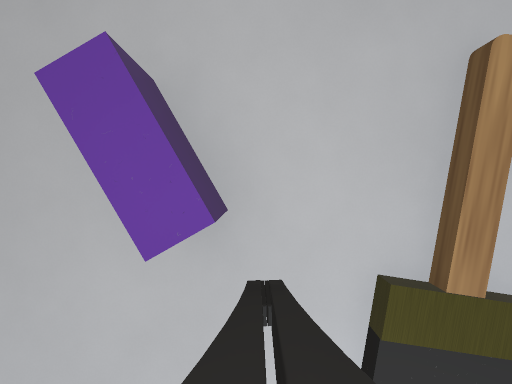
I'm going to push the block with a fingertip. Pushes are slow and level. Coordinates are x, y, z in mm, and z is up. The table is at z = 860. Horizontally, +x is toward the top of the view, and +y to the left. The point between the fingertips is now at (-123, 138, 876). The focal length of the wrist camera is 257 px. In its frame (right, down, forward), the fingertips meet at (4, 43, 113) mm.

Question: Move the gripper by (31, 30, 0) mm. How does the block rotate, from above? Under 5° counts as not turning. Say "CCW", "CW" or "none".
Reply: none

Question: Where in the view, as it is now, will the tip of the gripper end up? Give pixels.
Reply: (196, 217)
